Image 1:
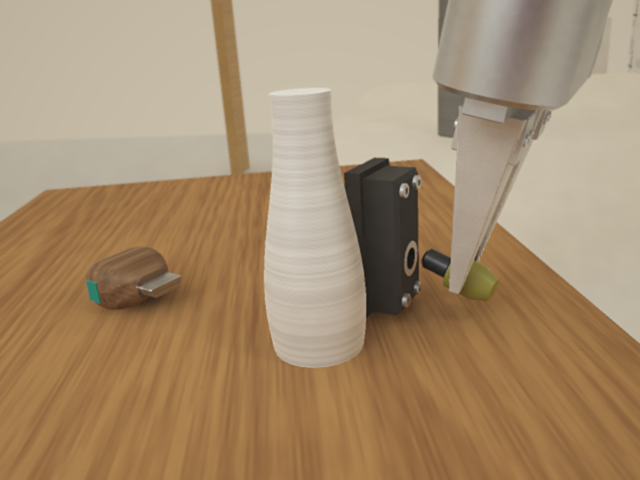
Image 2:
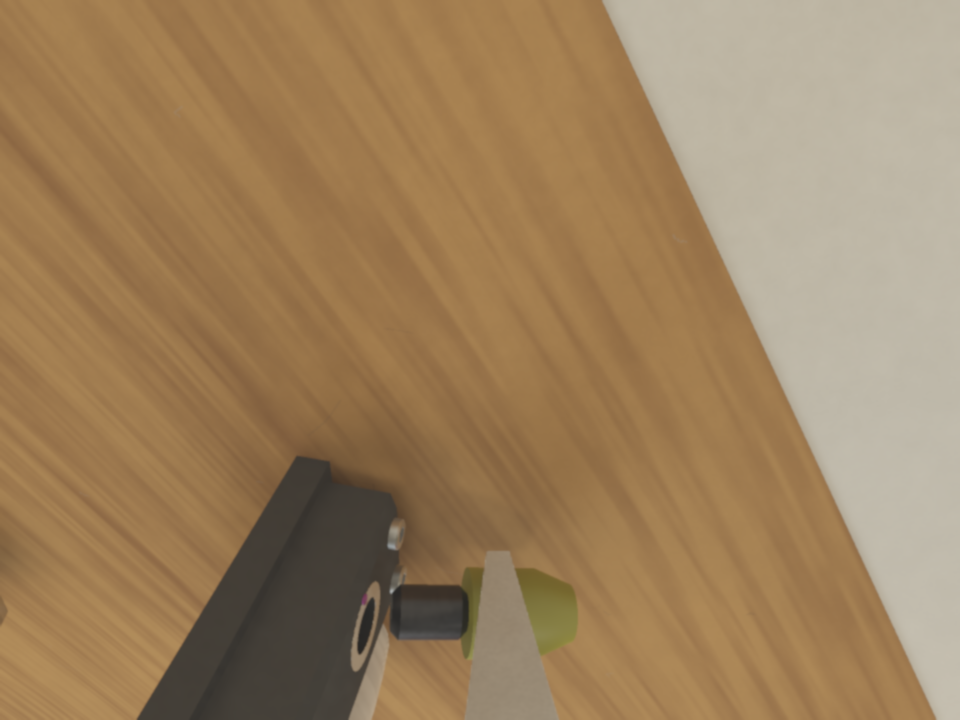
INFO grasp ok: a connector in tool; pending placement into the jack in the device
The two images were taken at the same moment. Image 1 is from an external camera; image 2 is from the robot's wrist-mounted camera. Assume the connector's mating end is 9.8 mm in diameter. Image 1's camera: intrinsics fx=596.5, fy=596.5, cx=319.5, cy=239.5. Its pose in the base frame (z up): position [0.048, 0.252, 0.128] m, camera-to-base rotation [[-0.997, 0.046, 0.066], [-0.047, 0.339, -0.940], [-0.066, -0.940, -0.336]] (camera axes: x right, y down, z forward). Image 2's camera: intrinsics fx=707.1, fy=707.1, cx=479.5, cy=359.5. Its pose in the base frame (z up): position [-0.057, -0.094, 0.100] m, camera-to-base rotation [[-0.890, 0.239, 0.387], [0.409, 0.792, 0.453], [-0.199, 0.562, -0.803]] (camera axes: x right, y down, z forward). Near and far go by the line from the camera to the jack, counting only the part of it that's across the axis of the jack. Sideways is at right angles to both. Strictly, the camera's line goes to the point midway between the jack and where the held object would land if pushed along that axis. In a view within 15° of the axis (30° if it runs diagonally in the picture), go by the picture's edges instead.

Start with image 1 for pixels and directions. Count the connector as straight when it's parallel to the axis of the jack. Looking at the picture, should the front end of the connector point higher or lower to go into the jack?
lower
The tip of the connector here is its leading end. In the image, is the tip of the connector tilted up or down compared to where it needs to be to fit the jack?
up
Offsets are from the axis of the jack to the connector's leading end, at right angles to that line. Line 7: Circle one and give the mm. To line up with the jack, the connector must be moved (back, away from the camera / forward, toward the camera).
Forward, toward the camera, 5 mm
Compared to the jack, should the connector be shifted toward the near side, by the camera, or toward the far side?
Toward the near side, 5 mm.
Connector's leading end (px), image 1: (425, 256)
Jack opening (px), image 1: (410, 258)
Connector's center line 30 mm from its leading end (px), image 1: (484, 286)
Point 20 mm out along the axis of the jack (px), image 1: (453, 264)
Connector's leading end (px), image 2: (390, 611)
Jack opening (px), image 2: (366, 625)
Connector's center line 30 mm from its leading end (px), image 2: (549, 612)
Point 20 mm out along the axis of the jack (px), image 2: (469, 647)
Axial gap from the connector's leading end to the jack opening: 5 mm
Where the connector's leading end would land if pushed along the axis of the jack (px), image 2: (365, 606)
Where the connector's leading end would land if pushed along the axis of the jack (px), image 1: (415, 255)
